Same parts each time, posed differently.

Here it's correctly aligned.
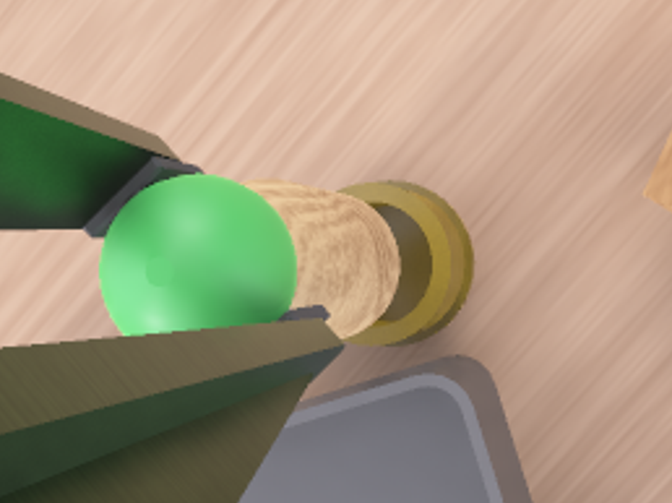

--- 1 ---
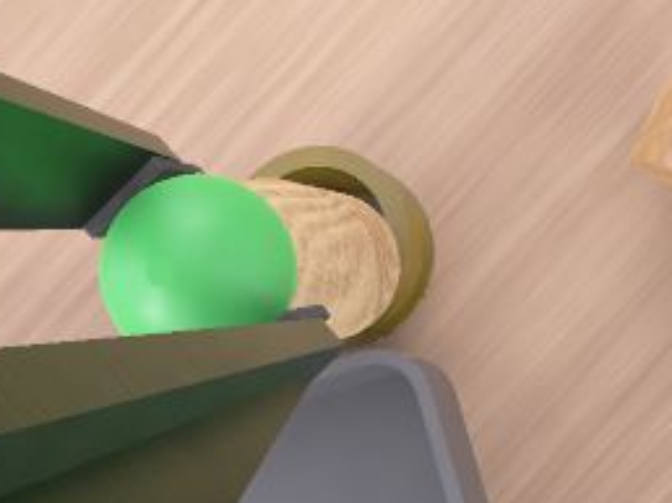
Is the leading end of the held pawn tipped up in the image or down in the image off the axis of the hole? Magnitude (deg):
Up, 8 deg
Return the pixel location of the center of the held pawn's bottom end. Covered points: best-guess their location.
(328, 265)
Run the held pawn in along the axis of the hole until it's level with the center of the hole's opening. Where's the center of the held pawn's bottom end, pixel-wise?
(333, 268)

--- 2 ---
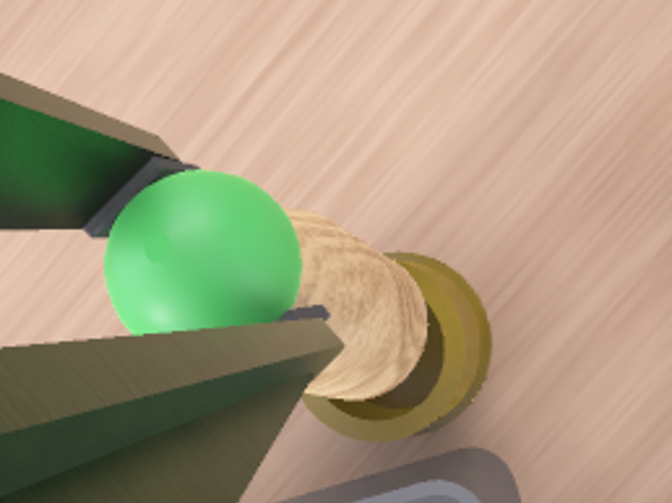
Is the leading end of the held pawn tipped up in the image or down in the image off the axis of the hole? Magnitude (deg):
Down, 9 deg
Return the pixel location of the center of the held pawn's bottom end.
(356, 325)
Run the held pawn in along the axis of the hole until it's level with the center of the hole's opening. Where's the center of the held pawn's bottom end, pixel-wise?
(371, 323)

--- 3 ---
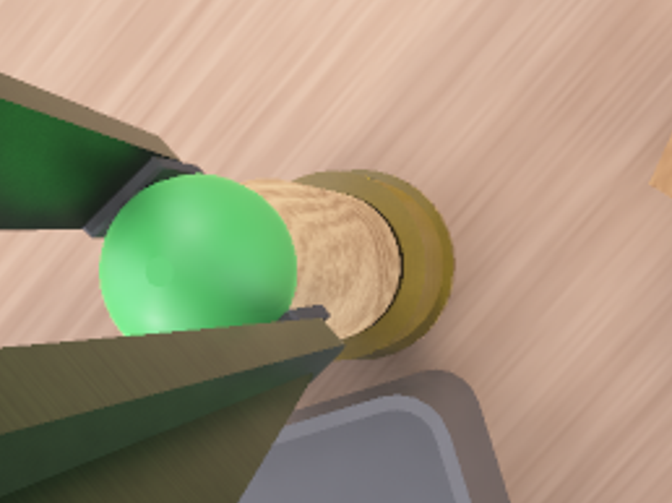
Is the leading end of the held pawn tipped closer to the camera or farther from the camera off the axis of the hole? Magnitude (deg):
0 deg
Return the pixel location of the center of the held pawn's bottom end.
(328, 265)
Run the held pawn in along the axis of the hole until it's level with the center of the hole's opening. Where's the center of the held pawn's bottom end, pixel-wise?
(331, 265)
